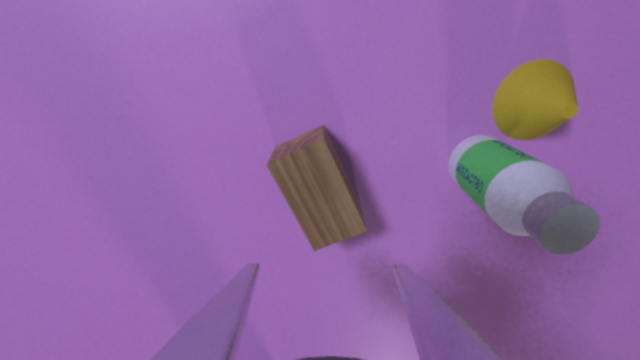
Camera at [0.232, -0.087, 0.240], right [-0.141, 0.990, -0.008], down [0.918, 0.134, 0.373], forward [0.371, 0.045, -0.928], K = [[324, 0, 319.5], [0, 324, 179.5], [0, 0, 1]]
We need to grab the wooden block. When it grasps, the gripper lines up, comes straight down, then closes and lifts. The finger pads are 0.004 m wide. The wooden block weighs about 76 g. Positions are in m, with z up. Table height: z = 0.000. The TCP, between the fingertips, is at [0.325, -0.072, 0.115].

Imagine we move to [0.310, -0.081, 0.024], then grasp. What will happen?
It's held firmly, and lifts cleanly.

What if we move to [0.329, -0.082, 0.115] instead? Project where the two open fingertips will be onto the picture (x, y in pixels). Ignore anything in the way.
[238, 271] and [371, 272]

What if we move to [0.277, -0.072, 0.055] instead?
[284, 136] and [390, 136]

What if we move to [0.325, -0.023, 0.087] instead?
[357, 245] and [470, 246]

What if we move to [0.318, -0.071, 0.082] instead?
[274, 220] and [386, 220]

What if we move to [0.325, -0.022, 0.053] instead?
[353, 216] and [449, 216]

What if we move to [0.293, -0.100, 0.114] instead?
[201, 196] and [346, 197]

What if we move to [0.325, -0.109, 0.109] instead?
[185, 249] and [315, 250]

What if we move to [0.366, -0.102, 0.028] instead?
[237, 234] and [318, 234]
